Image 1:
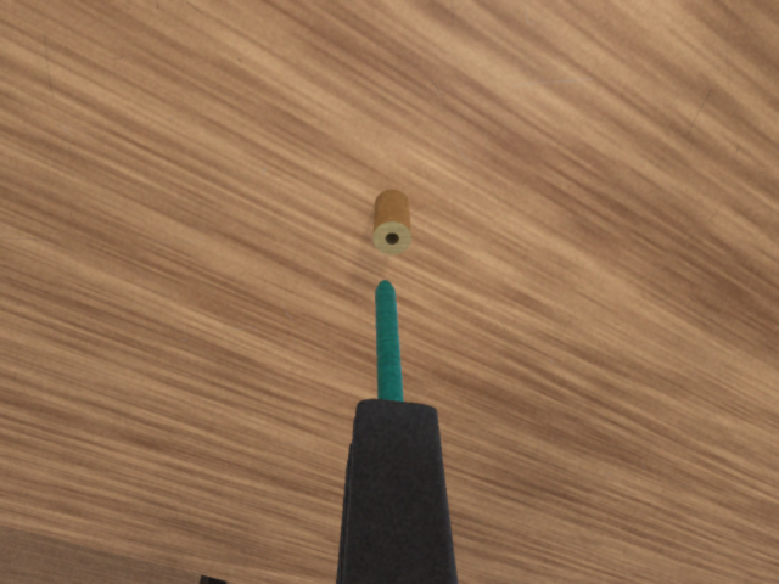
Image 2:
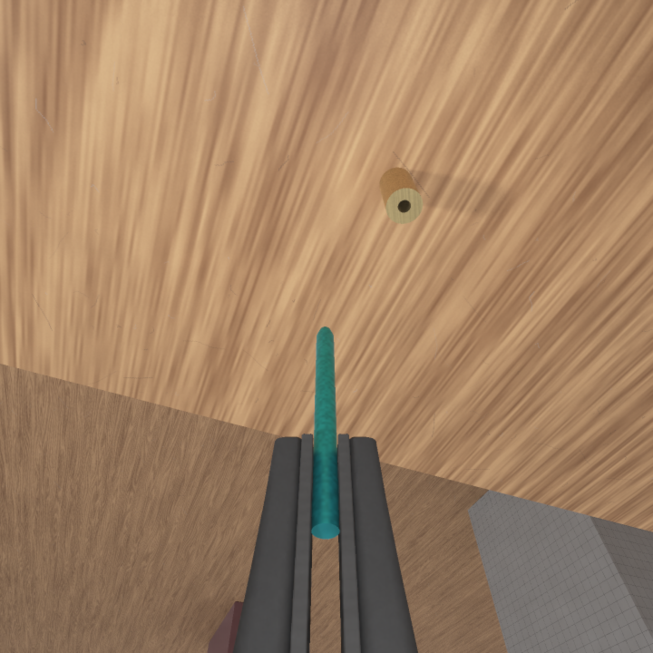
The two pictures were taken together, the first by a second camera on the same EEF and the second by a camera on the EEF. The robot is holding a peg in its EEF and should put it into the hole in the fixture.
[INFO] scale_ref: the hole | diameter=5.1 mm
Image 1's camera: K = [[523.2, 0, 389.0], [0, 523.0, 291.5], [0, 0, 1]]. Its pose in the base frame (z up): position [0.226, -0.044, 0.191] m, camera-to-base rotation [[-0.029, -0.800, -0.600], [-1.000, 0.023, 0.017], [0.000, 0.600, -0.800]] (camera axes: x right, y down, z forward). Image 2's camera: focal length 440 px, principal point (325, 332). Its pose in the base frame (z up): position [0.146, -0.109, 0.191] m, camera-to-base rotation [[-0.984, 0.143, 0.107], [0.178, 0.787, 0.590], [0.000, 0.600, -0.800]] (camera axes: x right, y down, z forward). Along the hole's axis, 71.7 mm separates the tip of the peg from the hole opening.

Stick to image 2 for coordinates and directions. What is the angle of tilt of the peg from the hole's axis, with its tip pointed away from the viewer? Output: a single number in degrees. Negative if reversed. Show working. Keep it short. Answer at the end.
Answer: Tip at (325, 331)
50 mm back along its center line: (325, 496)
If it were straight, that would be at (324, 502)
The difference has a component of 6.2 px toward the viewer
At about 3.48 px/mm, that's 6.2 / 3.48 = 1.8 mm
Its back end leans asin(1.8 / 50) = 2° that way, so its tip points away from the viewer
Final answer: +2
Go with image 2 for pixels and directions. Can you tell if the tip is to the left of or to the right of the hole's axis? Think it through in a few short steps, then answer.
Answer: Tip at (325, 331), hole at (404, 206)
Gap along the axis ≈ 71.7 mm
Pushed straight in, it lands at (325, 222)
Its miss has a component of 80.9 px to the left
Scale that way ≈ 2.58 px/mm
Offset = 80.9 / 2.58 = 31.4 mm
Final answer: left
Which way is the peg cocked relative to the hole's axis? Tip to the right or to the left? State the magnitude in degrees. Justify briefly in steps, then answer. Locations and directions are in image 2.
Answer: Tip at (325, 331)
50 mm back along its center line: (325, 496)
If it were straight, that would be at (324, 502)
The difference has a component of 2.8 px to the right
At about 5.69 px/mm, that's 2.8 / 5.69 = 0.5 mm
Its back end leans asin(0.5 / 50) = 1° that way, so its tip points to the left
Final answer: left, 1 degree
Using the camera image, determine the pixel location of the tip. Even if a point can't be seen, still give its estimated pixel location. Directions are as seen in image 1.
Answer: (384, 285)
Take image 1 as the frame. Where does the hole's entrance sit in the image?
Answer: (392, 238)
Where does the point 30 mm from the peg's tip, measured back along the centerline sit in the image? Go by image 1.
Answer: (389, 386)
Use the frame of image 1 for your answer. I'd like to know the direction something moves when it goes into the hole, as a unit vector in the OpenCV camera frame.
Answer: [0.00, -0.60, 0.80]
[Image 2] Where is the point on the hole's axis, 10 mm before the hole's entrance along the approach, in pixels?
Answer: (408, 216)
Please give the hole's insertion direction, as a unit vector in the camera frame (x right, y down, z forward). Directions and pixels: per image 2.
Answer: [0.00, -0.60, 0.80]
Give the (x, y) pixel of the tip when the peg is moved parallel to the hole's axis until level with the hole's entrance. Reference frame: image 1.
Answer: (386, 157)
